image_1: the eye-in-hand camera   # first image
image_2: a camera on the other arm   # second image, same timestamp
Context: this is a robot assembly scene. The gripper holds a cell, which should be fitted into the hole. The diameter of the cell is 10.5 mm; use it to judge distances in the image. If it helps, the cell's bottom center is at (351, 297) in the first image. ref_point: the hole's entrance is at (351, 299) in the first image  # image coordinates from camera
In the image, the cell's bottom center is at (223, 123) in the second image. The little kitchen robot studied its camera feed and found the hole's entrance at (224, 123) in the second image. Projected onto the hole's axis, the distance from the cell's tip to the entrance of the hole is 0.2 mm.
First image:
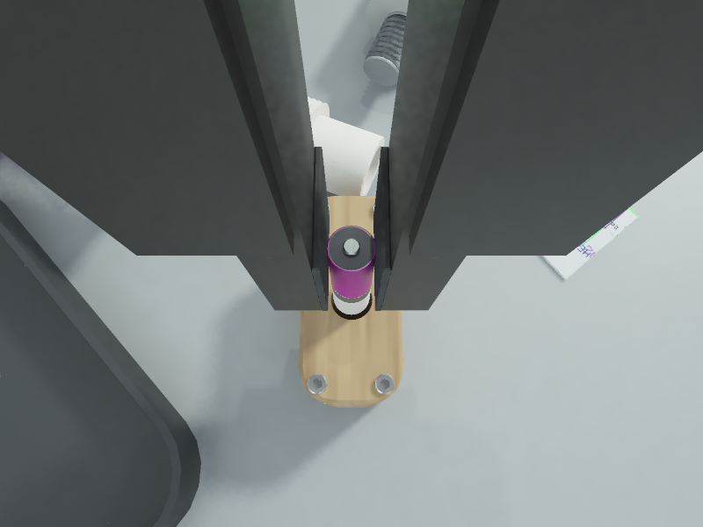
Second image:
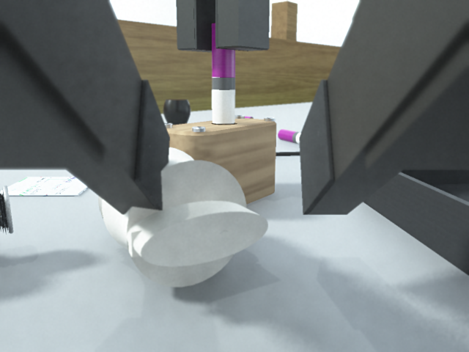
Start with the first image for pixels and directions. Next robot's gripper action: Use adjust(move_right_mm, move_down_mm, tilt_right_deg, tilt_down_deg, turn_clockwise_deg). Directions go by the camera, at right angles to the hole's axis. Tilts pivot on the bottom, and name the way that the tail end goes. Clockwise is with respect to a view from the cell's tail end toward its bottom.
adjust(0.0, 0.6, 0, 0, 0)
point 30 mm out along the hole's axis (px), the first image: (351, 270)
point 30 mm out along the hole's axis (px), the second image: (224, 56)
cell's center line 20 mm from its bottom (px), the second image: (223, 79)
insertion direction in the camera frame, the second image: [-0.01, 0.97, 0.23]
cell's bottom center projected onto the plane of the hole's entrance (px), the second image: (223, 123)
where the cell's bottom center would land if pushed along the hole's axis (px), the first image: (351, 297)
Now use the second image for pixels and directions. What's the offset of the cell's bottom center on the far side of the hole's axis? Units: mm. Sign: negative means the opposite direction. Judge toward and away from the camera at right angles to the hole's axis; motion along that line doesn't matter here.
-0.5
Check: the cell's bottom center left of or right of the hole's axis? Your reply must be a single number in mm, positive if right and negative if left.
-0.3
